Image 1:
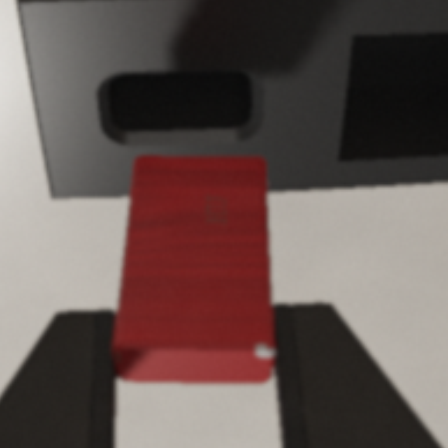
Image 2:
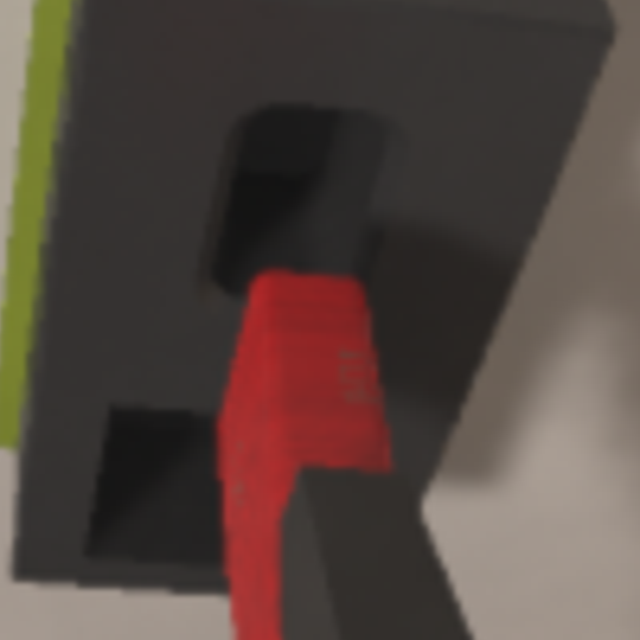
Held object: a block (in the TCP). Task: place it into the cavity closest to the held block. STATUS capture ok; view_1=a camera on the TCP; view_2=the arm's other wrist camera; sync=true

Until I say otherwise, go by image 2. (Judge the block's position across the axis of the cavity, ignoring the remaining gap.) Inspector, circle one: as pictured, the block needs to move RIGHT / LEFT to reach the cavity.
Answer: Right
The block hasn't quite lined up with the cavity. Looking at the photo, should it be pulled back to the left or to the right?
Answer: It should be pulled back to the right.
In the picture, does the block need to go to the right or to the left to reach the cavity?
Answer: It needs to go to the right.
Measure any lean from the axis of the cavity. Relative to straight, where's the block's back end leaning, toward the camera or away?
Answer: It's leaning toward the camera.
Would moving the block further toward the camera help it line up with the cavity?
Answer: Yes
